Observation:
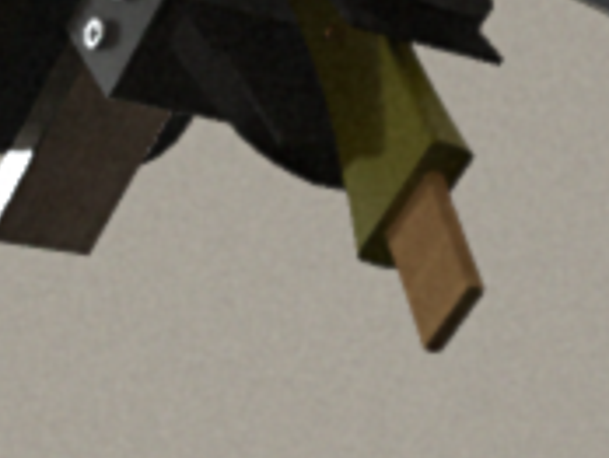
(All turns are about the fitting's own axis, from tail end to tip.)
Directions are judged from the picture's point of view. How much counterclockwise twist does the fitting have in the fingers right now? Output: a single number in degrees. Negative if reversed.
2
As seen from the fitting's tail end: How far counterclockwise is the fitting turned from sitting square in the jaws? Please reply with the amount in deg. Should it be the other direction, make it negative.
-2
